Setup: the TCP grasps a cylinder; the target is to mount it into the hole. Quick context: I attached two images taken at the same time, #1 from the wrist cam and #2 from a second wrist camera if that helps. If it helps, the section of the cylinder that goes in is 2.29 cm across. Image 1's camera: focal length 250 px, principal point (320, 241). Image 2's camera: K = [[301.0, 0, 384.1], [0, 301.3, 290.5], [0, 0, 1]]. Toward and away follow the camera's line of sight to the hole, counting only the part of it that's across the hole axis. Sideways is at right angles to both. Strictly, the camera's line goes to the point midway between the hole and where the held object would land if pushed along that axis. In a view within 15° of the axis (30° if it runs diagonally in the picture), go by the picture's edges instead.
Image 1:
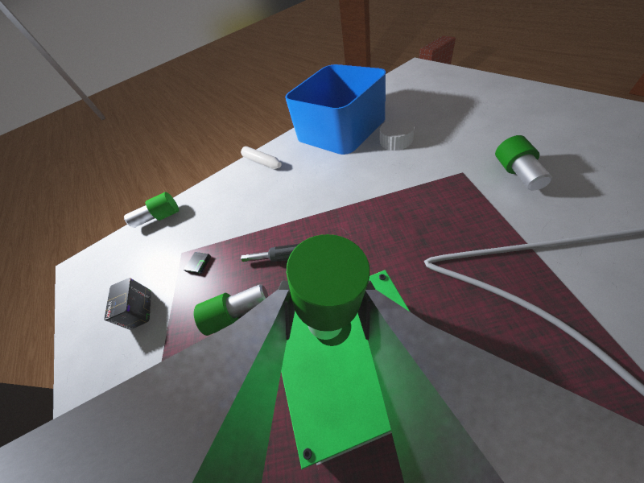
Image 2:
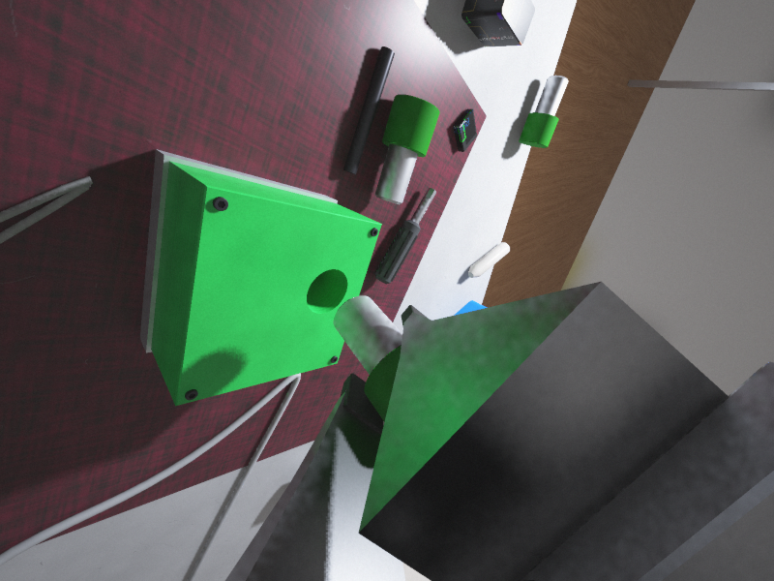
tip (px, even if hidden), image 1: (325, 321)
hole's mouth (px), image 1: (332, 326)
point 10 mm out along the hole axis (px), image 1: (330, 321)
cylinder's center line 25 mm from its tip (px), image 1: (326, 307)
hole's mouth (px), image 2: (328, 291)
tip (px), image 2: (351, 311)
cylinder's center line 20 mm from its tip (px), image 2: (373, 338)
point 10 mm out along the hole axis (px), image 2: (338, 299)
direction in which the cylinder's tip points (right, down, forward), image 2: [-0.57, -0.59, 0.57]
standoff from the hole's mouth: 27.1 mm
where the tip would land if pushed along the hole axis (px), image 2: (321, 288)
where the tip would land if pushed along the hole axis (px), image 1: (331, 334)
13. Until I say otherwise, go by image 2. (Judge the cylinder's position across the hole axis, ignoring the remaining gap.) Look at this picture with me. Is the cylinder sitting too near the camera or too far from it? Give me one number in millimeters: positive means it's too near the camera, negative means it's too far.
+5.8 mm
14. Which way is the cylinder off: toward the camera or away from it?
Toward the camera, 5.8 mm.
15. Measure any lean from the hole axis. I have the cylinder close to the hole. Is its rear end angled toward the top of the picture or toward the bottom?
Bottom
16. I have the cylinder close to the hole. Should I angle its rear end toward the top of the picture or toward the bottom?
Top
